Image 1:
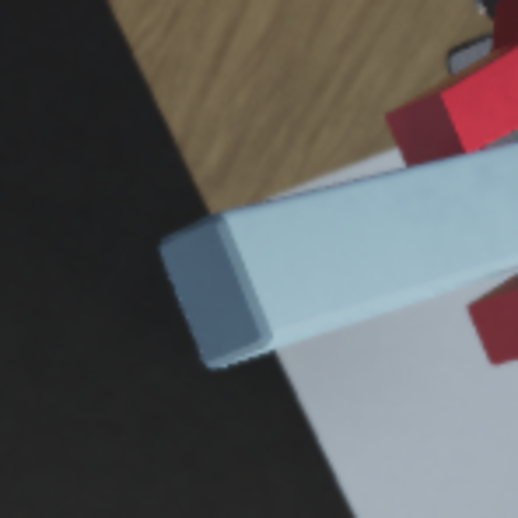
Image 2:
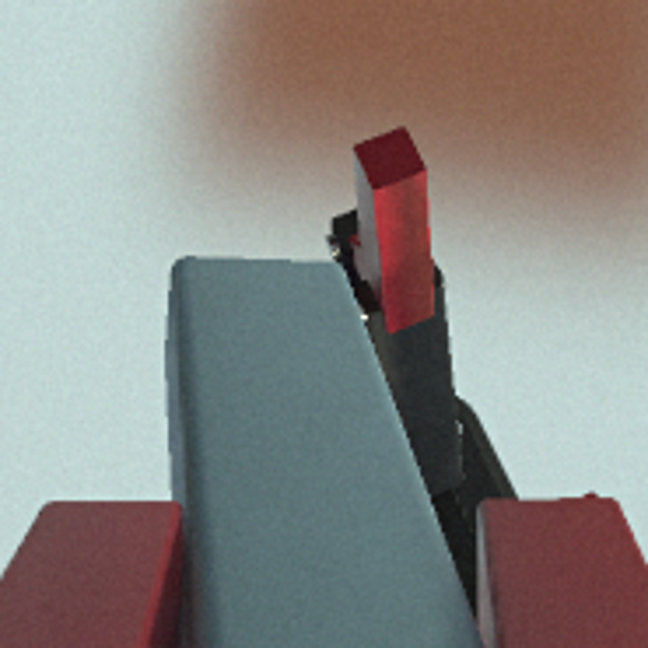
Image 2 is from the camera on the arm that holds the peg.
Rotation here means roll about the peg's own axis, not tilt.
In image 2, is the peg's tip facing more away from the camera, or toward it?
away

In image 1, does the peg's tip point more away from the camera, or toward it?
toward
